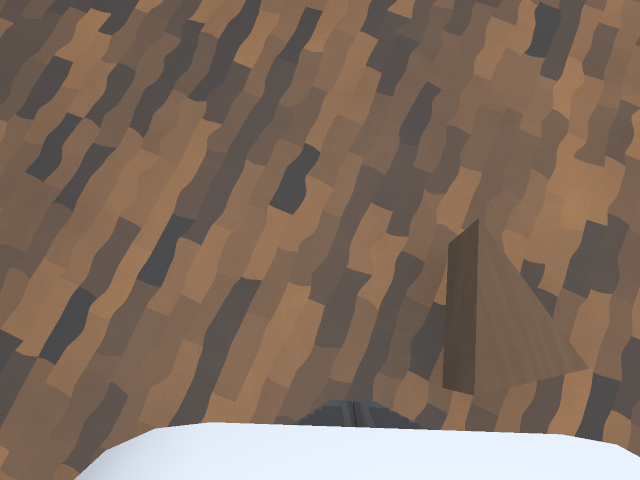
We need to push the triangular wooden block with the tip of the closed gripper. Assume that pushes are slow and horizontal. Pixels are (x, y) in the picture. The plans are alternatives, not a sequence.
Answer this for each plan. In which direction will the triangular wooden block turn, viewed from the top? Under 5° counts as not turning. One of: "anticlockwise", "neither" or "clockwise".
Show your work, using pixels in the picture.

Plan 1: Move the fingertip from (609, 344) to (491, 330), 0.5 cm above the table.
Center of mass: (491, 327)
The line of the push goes through the center of mass.
The fingertip meets that side 38° from head-on, so it slides along it, and the force ends up left of the center of mass.
That turns it clockwise.
Answer: clockwise

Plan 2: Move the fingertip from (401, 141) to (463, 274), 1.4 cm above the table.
Center of mass: (491, 327)
The line of the push goes through the center of mass.
The fingertip meets that side 63° from head-on, so it slides along it, and the force ends up left of the center of mass.
That turns it clockwise.
Answer: clockwise
